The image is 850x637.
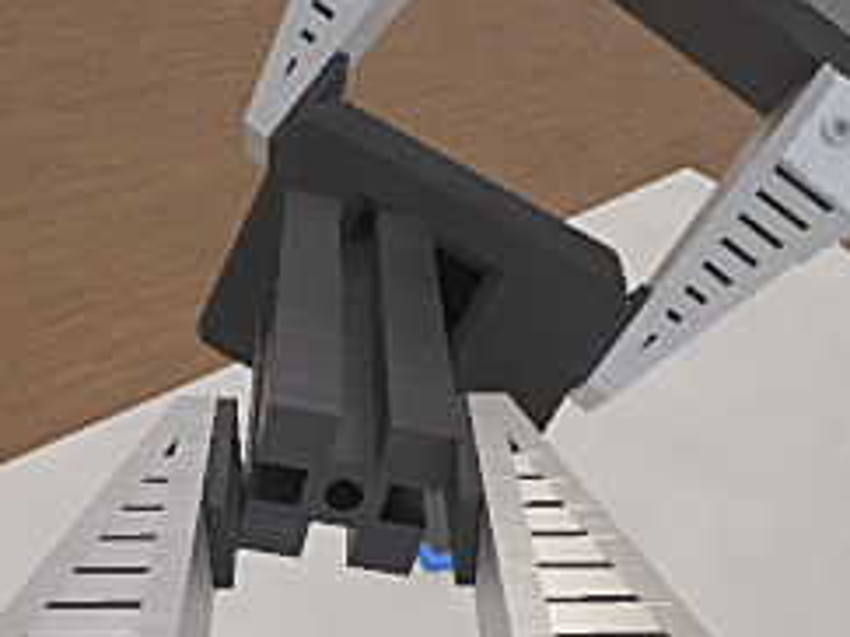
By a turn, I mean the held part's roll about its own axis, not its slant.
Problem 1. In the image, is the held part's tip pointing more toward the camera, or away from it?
Away

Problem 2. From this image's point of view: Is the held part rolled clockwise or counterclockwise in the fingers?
Clockwise
